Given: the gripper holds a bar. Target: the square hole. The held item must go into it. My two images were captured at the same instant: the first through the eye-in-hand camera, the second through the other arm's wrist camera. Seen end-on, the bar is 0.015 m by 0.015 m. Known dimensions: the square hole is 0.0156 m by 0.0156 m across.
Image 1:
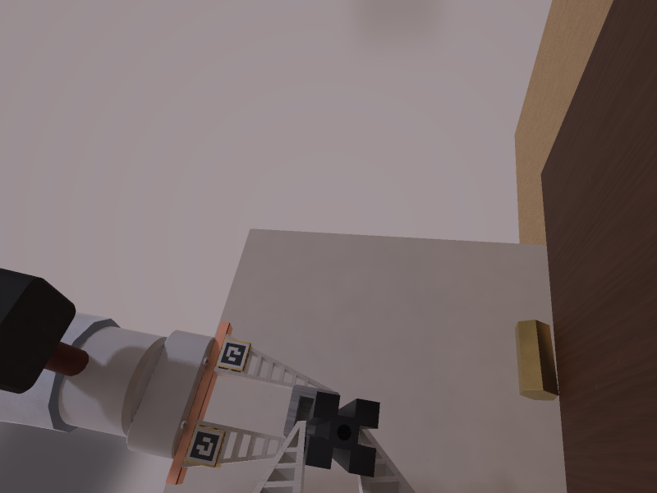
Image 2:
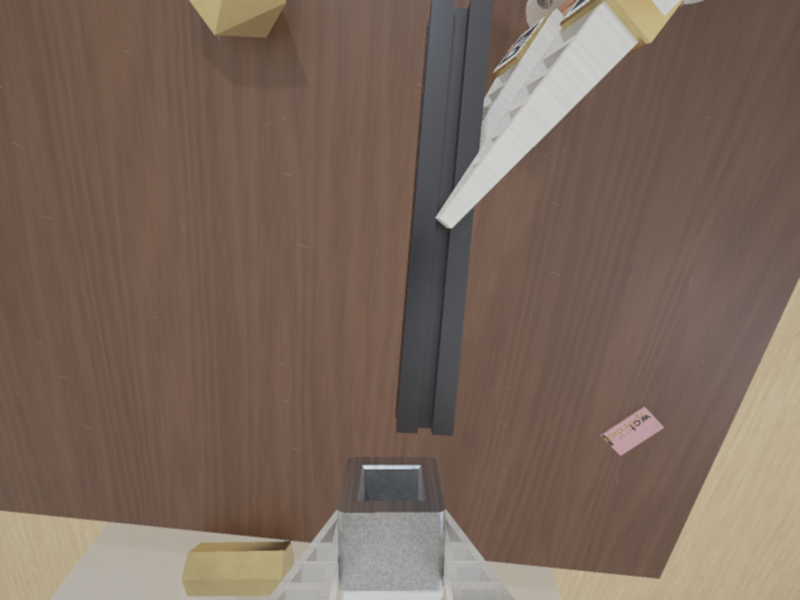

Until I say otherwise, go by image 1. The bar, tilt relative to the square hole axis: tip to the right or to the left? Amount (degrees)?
3° left
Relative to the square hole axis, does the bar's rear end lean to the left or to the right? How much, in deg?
3° right
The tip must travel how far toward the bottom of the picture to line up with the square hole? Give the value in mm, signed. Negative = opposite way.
-9.7
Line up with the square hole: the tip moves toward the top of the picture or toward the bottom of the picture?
up
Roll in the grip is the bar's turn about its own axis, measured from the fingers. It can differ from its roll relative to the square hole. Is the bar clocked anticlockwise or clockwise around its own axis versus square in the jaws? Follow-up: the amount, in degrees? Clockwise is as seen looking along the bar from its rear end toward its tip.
11° clockwise
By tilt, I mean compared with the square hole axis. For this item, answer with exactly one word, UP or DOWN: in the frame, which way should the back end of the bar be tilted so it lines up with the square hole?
UP
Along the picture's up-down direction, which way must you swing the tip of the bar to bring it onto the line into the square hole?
Downward
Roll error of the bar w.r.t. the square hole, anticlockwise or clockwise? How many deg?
1° anticlockwise
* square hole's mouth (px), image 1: [312, 413]
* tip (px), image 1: [321, 431]
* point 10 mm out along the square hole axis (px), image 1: [311, 411]
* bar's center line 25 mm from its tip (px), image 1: [324, 431]
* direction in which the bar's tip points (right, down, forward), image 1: [-0.06, 0.46, 0.88]
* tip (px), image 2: [422, 423]
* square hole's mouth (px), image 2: [391, 481]
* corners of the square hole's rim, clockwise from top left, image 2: [364, 466], [418, 466], [422, 499], [360, 499]
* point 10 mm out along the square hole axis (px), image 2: [391, 446]
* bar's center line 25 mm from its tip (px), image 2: [430, 336]
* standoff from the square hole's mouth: 13.4 mm
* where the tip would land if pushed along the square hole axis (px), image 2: [421, 468]
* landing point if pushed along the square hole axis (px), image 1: [321, 434]
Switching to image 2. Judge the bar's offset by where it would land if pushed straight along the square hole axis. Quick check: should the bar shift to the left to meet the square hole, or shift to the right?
It should shift to the left.
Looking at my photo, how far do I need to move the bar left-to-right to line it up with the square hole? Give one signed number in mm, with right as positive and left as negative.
-8.4 mm
